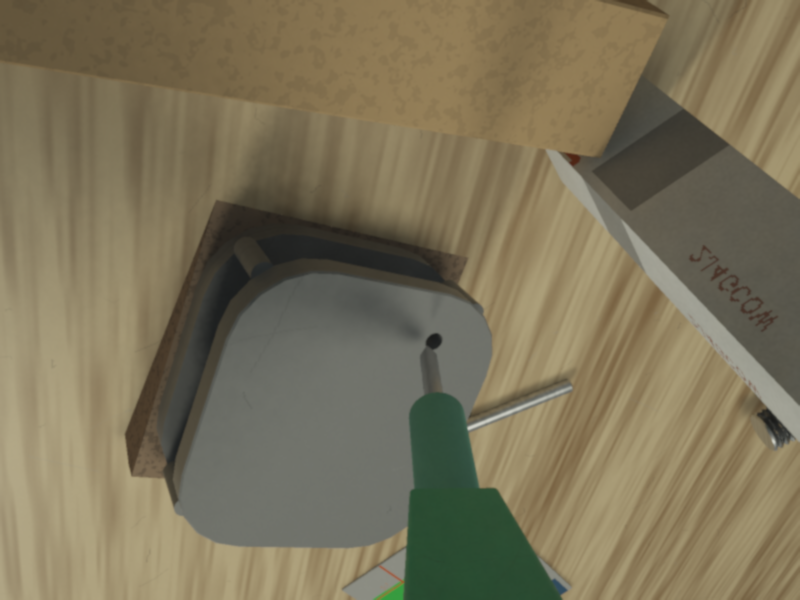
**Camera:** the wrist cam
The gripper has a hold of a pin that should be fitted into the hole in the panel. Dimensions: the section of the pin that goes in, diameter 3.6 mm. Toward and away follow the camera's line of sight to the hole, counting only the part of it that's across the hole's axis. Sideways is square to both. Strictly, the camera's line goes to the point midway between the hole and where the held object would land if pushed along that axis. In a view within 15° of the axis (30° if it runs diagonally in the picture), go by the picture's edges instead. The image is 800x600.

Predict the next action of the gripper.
Tilt the pin's tail end 14 degrees to the right and 19 degrees further from the camera, pivoting on its tip. Shift the pin 2 mm to the right and 3 mm further from the camera. Then push it straight in.
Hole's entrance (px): (433, 341)
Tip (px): (427, 346)
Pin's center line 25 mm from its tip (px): (434, 403)
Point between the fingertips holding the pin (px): (451, 555)
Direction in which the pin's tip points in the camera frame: [-0.03, -0.36, 0.93]
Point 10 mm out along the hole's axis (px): (455, 364)
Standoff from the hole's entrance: 3 mm
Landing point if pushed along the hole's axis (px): (421, 340)
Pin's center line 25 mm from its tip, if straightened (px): (485, 410)
